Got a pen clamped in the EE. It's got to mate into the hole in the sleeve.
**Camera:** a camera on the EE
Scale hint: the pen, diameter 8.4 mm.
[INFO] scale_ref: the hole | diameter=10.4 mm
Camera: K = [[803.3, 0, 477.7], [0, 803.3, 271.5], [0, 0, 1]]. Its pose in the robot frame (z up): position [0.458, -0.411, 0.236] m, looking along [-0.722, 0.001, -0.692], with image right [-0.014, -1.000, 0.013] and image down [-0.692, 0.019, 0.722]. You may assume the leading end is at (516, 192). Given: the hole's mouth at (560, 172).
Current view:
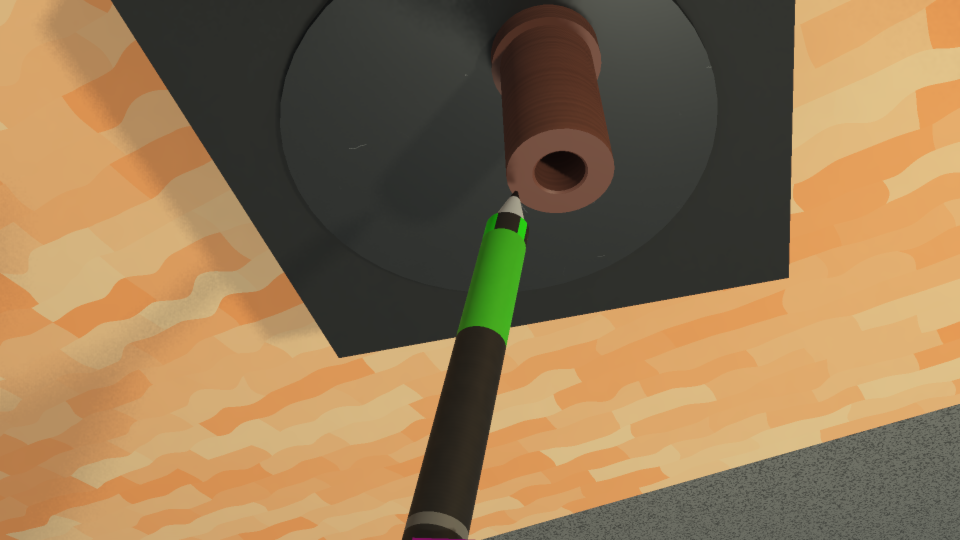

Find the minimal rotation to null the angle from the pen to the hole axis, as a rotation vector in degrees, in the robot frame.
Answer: [10, -5, 0]
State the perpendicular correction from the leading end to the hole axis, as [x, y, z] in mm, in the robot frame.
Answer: [2.8, -9.0, 0.0]
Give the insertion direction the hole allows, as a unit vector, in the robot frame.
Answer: [0.00, 0.00, -1.00]
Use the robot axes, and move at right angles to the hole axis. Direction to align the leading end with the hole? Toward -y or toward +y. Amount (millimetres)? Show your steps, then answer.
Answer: Move to the right ≈ 9.2 mm, along [0.12, -0.99, 0.00]
Move away from the viewer ≈ -1.8 mm, along [-0.99, -0.12, 0.00]
y: 9.2 × -0.99 + -1.8 × -0.12 = -8.9 mm
Answer: 8.9 mm -y
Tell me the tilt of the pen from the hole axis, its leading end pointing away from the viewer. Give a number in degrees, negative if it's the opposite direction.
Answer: 7
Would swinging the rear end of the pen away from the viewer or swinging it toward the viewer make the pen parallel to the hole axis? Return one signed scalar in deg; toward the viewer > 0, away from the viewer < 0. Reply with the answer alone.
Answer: -7
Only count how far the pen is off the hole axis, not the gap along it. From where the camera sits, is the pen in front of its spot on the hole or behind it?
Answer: behind
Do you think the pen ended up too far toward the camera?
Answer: No
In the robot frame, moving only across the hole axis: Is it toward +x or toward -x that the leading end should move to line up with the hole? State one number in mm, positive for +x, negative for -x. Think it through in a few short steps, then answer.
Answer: Move to the right ≈ 9.2 mm, along [0.12, -0.99, 0.00]
Move away from the viewer ≈ -1.8 mm, along [-0.99, -0.12, 0.00]
x: 9.2 × 0.12 + -1.8 × -0.99 = 2.9 mm
Answer: 2.9
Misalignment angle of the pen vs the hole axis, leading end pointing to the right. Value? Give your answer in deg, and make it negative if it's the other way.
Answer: 10
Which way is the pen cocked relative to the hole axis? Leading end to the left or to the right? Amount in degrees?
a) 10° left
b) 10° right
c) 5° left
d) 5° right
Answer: b
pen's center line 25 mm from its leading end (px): (497, 272)
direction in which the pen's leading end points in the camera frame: [0.17, -0.65, 0.74]
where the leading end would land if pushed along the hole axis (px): (515, 184)
